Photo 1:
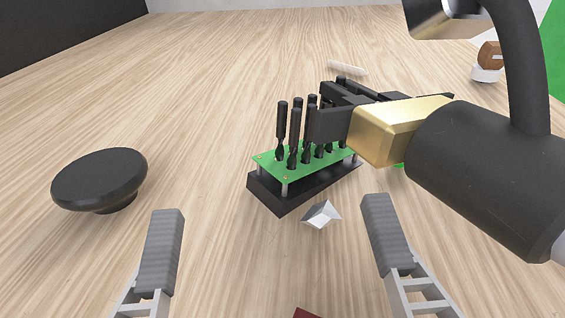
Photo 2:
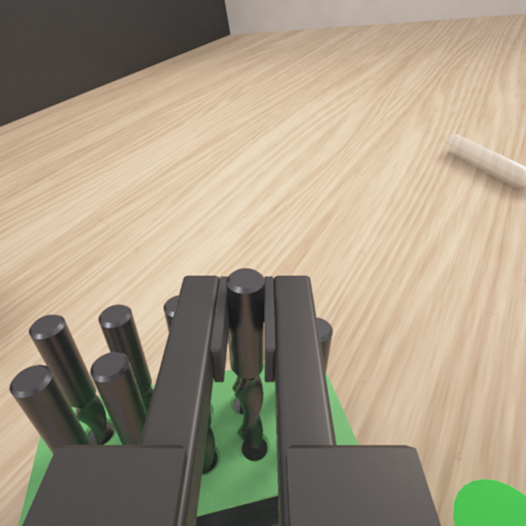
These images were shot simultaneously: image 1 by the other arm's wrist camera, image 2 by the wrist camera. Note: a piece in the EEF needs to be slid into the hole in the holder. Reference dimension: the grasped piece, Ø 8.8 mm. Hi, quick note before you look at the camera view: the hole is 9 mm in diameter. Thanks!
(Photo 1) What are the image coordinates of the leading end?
(328, 149)
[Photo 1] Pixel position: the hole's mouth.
(330, 150)
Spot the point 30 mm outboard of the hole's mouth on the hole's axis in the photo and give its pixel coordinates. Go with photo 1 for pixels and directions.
(335, 122)
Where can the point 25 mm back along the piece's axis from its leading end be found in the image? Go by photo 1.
(332, 126)
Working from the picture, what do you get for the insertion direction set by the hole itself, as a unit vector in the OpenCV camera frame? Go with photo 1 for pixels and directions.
[-0.07, 0.84, 0.53]
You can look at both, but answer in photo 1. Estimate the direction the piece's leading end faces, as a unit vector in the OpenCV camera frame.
[-0.07, 0.84, 0.54]
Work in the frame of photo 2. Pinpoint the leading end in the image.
(250, 439)
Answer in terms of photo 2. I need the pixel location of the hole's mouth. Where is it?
(254, 446)
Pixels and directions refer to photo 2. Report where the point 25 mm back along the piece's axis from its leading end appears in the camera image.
(249, 397)
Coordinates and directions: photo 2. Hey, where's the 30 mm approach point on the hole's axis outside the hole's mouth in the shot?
(253, 395)
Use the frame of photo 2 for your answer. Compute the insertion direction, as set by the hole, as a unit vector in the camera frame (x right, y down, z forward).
[0.00, 0.80, 0.61]
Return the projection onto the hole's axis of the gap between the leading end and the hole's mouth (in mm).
0
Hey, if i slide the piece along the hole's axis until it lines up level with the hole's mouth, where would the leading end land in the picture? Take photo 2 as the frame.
(250, 439)
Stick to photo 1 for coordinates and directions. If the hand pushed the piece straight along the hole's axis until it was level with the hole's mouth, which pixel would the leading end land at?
(328, 149)
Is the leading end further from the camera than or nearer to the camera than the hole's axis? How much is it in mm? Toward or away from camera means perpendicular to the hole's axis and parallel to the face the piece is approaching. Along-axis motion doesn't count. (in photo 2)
2 mm further
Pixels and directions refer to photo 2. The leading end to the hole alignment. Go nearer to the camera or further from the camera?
Nearer
